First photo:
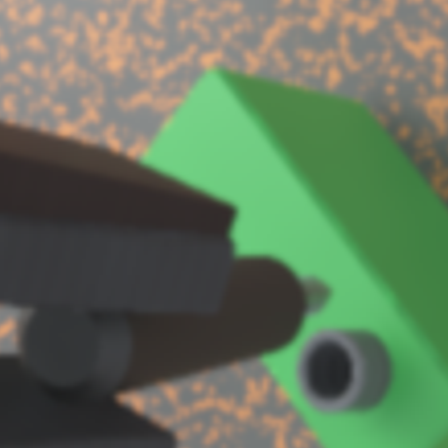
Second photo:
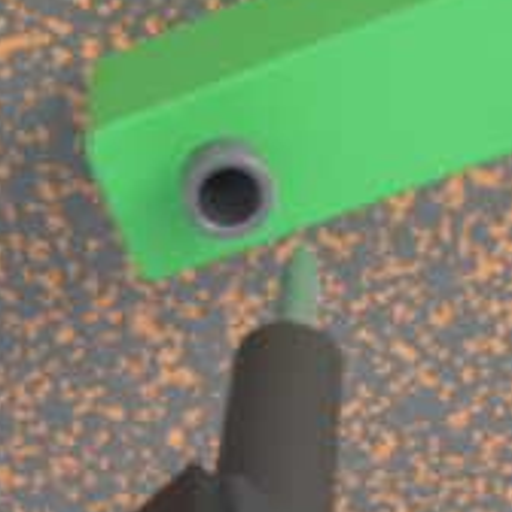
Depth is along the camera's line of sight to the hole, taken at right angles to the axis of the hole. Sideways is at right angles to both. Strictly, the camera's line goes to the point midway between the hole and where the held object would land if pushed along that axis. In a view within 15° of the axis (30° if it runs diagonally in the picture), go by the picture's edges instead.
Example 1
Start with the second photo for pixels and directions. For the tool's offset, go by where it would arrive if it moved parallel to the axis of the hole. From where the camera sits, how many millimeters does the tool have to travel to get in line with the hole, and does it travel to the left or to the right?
7.0 mm, to the left
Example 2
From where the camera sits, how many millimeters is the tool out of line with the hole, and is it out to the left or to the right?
7.0 mm, to the right
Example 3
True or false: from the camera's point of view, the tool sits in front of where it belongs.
False
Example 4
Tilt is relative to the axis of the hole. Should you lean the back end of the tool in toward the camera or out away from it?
toward
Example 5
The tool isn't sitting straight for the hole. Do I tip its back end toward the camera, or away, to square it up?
Toward
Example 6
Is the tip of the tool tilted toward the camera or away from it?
toward
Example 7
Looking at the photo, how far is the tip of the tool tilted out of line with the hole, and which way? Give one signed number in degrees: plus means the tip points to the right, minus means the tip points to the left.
15°
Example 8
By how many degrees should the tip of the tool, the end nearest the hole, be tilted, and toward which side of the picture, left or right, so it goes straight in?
15° to the left
